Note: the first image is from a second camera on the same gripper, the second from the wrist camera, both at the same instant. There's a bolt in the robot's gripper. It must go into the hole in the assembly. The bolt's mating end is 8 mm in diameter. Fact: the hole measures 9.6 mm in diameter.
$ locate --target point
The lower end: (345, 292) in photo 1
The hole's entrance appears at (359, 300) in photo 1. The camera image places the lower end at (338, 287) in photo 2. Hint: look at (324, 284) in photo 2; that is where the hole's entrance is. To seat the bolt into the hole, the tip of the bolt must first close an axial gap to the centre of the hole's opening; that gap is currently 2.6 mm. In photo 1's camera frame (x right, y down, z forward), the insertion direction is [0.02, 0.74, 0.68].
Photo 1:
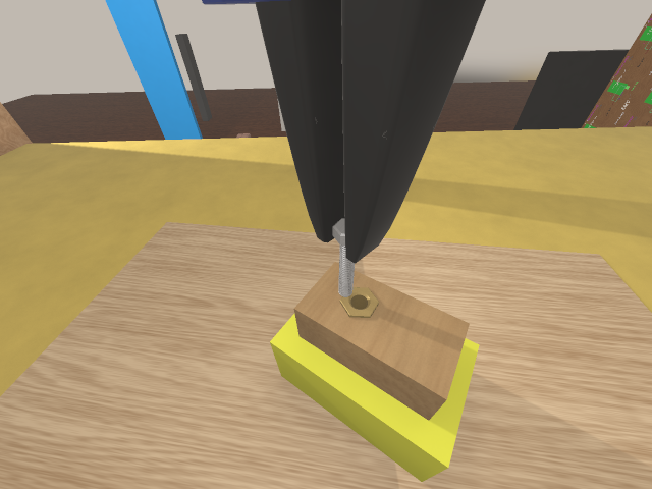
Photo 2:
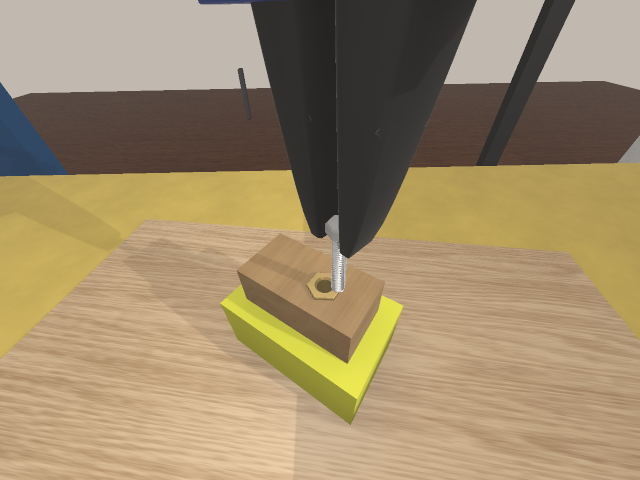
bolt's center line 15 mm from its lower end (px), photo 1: (346, 274)
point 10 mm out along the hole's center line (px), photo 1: (360, 289)
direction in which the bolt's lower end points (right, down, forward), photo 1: [0.02, 0.74, 0.67]
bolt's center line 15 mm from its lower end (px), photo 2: (338, 270)
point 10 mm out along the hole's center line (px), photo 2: (324, 273)
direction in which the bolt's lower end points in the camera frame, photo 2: [0.02, 0.74, 0.67]
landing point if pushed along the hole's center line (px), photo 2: (337, 290)
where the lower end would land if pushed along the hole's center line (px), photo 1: (345, 294)
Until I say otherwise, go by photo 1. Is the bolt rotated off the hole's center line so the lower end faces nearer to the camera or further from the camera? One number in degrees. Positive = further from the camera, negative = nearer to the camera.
0
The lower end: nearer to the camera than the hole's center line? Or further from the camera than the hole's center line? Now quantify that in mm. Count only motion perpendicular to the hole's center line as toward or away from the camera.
3 mm further
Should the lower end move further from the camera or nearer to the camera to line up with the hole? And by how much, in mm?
3 mm nearer
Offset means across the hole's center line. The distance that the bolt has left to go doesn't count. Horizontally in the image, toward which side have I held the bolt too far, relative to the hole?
The left.
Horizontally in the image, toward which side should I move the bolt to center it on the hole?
The right.
